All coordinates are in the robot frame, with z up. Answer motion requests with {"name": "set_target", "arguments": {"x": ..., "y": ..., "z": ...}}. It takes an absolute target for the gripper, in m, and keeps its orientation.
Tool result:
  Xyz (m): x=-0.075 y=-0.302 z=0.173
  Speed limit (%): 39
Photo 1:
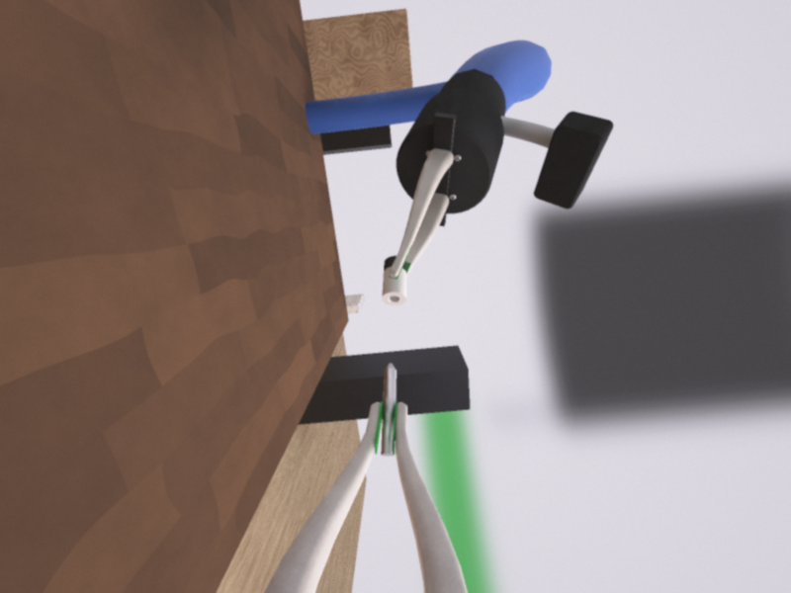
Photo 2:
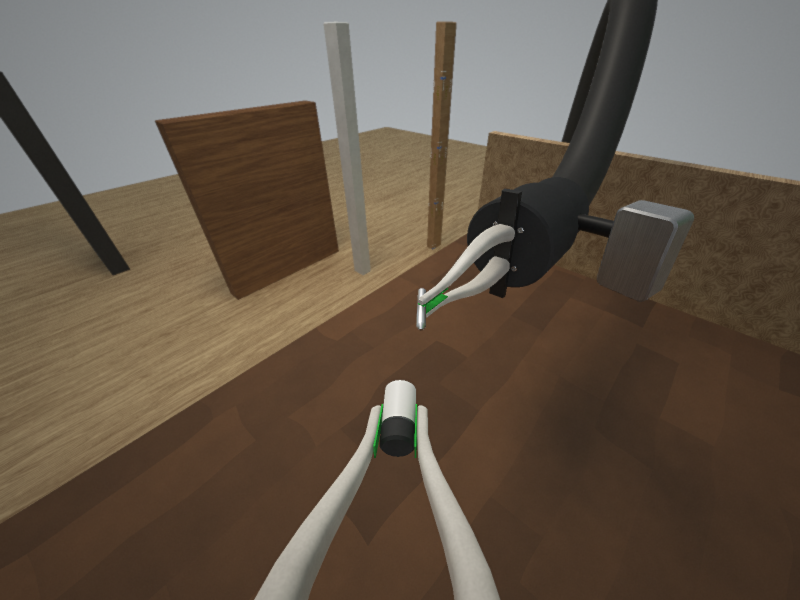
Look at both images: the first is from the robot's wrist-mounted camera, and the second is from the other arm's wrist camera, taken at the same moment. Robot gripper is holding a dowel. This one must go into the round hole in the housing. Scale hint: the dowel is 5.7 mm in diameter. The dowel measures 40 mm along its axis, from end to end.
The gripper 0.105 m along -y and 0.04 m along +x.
{"name": "set_target", "arguments": {"x": -0.035, "y": -0.407, "z": 0.173}}
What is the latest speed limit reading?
39%
